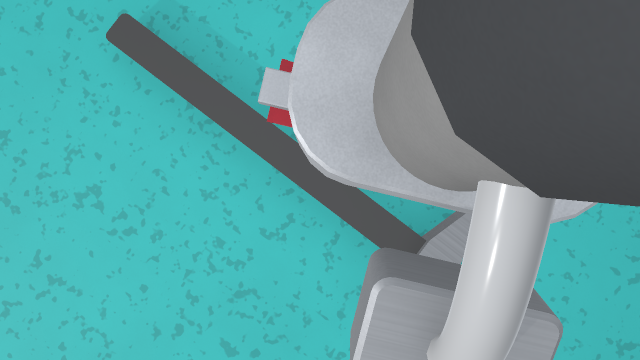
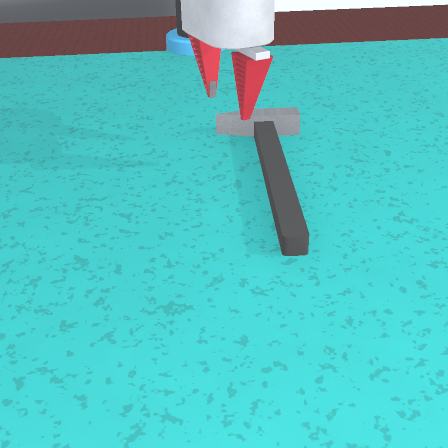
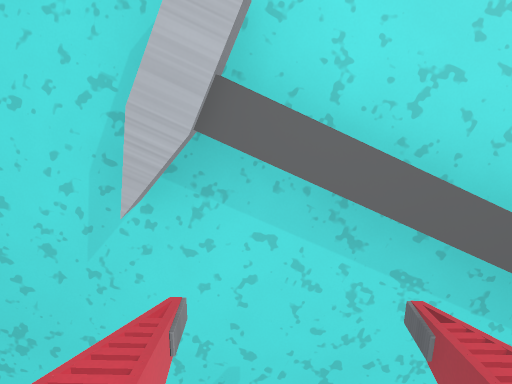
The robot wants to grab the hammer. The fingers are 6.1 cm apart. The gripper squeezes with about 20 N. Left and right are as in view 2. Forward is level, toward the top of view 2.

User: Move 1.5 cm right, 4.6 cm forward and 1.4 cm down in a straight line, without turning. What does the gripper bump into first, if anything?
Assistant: Nothing
